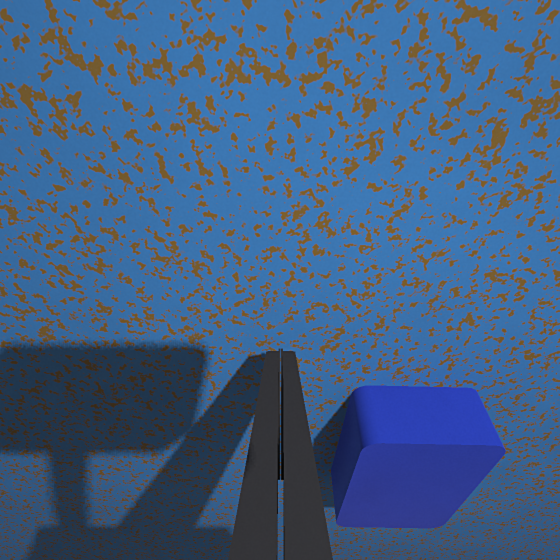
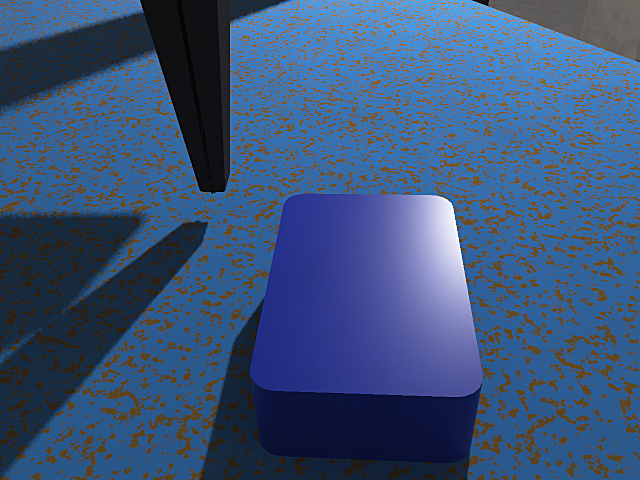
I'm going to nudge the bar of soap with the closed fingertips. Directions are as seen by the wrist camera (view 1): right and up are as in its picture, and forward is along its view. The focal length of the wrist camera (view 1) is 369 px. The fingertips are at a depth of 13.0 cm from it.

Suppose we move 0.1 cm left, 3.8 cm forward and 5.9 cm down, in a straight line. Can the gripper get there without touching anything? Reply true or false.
true
